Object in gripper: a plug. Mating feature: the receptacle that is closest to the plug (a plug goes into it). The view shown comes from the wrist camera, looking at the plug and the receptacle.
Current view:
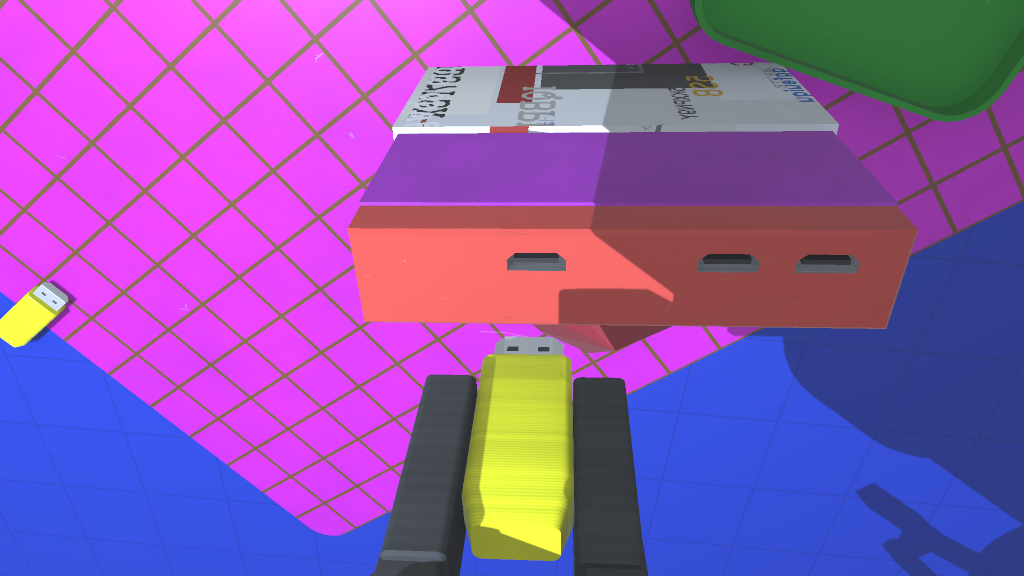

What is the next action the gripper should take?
It's lined up and straight, so guide it straight in.
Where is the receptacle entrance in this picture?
(536, 261)
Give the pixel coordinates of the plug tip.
(529, 344)
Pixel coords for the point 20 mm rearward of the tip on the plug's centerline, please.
(524, 412)
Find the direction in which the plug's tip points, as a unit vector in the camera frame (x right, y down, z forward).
[0.06, -0.54, 0.84]
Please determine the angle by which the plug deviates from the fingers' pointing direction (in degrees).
0.2
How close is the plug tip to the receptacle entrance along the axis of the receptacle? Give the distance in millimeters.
33.5 mm
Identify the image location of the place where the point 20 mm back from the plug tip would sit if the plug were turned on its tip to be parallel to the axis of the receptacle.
(524, 412)
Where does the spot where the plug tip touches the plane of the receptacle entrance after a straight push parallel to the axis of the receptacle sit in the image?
(535, 261)
